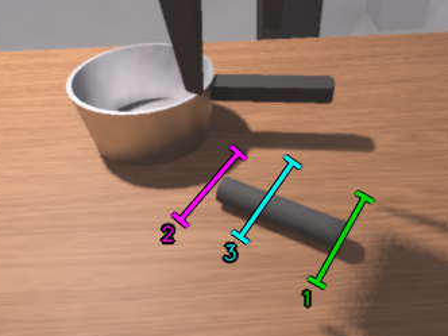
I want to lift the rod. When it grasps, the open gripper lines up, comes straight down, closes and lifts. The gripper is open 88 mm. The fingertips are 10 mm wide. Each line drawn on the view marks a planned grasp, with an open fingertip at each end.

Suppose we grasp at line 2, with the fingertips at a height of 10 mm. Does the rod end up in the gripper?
No
